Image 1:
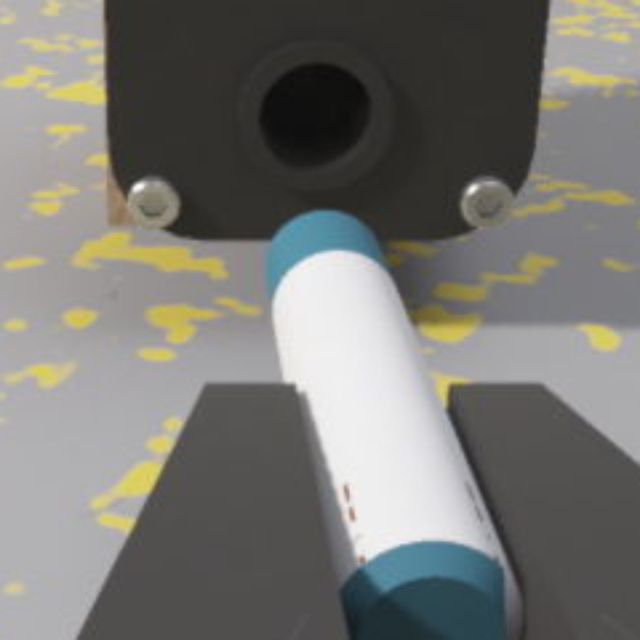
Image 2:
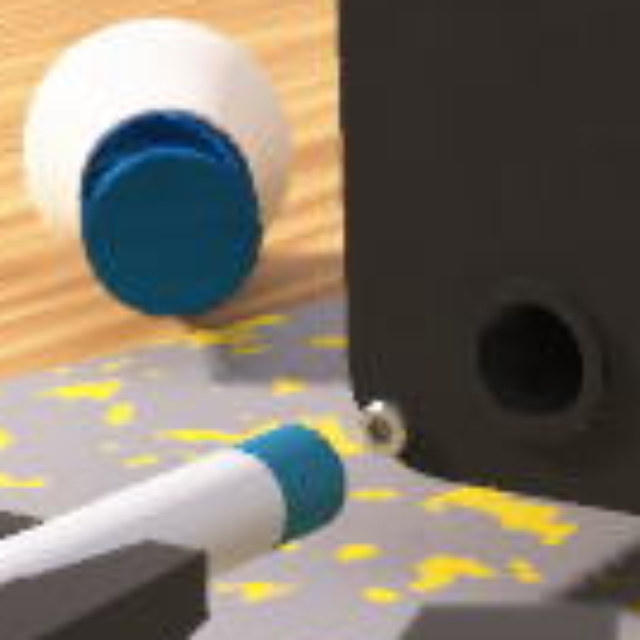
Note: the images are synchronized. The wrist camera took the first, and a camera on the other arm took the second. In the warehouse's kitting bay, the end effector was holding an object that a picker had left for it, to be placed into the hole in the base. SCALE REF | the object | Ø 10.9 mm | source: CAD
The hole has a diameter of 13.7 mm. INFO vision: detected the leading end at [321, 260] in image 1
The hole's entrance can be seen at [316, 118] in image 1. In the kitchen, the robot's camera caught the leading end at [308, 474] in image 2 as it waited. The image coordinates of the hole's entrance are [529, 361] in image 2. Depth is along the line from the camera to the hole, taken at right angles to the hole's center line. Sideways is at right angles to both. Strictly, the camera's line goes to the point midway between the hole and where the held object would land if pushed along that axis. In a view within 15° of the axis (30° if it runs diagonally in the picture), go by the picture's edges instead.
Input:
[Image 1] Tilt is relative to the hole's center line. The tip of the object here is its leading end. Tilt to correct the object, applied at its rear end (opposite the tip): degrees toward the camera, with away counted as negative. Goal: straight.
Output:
-2°
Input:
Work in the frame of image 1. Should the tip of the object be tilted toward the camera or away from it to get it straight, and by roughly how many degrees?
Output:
Toward the camera, 2°
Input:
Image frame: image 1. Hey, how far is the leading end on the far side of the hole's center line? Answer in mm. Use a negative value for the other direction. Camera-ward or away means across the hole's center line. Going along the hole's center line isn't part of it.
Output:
1
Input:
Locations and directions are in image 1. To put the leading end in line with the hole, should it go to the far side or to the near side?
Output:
near side
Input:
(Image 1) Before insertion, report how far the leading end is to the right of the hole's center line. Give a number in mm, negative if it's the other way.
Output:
-3
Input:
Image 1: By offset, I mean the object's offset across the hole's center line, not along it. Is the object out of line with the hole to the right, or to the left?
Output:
left
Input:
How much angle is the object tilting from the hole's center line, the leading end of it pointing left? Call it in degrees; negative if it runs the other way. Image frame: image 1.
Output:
1
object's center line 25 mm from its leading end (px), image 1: [354, 372]
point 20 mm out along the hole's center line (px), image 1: [332, 175]
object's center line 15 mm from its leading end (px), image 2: [222, 512]
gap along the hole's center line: 40 mm
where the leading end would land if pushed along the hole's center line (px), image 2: [508, 372]
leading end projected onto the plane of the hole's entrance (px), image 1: [293, 132]
